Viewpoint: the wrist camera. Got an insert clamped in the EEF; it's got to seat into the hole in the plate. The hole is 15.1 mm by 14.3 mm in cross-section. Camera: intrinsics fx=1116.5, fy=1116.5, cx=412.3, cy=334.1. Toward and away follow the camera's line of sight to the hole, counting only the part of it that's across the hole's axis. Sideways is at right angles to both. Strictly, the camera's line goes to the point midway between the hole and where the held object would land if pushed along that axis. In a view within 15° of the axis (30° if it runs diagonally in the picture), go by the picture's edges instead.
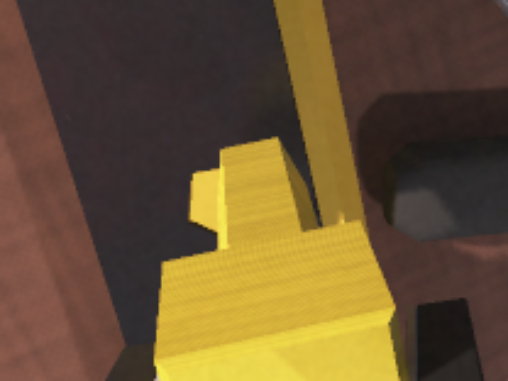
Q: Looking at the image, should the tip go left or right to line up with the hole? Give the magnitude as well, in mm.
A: Left, 3.2 mm
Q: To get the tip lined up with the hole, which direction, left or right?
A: Left
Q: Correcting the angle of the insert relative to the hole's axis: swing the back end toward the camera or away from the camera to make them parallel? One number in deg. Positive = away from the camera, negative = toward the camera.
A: 7
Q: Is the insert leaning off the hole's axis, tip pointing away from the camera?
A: Yes
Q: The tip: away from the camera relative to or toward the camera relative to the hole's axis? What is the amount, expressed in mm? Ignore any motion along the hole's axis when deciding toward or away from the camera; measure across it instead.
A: Toward, 11.8 mm
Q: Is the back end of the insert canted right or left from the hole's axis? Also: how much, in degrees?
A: Right, 8°
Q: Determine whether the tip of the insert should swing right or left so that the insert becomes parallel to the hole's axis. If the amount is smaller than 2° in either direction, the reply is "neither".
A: Right
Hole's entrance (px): (225, 203)
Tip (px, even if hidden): (258, 178)
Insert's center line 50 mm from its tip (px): (276, 290)
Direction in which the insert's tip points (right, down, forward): [-0.17, -0.40, 0.90]
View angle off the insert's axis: 16°
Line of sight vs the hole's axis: 23°
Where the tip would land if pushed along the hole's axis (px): (268, 154)
